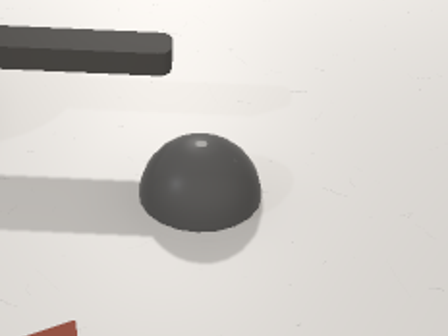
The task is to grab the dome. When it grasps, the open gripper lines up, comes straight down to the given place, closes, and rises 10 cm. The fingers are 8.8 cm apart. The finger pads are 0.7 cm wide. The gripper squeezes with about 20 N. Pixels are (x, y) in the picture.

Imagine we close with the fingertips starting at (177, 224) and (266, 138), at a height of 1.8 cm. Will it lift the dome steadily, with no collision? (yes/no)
no
